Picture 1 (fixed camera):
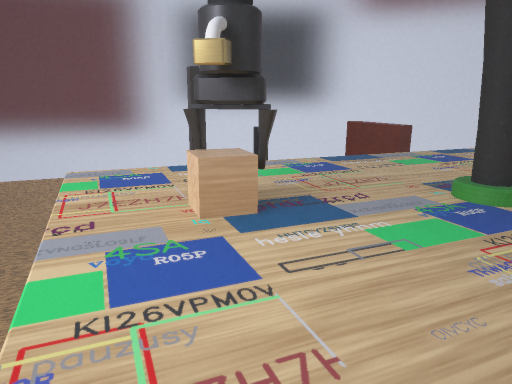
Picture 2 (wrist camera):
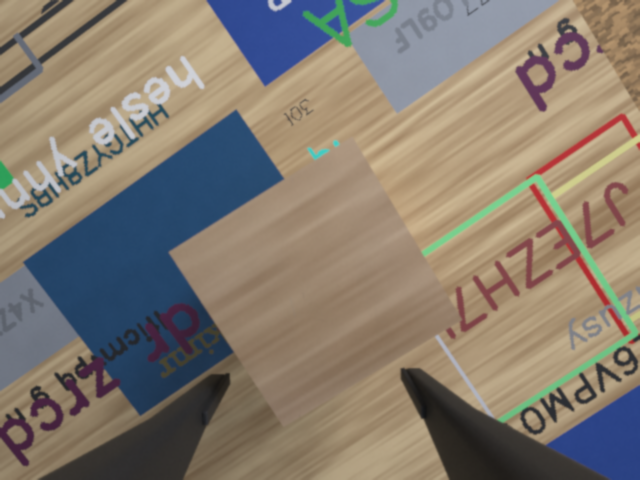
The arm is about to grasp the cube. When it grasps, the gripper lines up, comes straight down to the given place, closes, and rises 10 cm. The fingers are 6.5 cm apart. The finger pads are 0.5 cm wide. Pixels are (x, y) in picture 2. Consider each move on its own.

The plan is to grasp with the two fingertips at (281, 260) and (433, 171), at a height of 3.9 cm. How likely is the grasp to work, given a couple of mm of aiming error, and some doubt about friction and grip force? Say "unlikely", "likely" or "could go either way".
unlikely

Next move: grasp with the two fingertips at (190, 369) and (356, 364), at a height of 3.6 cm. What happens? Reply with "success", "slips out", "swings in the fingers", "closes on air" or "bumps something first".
slips out
